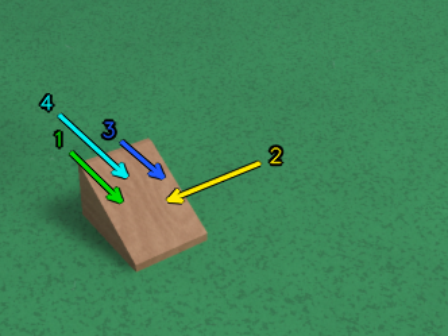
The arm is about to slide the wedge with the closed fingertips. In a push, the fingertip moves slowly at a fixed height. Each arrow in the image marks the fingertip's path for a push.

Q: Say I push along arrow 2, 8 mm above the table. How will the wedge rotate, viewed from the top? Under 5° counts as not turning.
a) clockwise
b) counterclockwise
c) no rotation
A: a
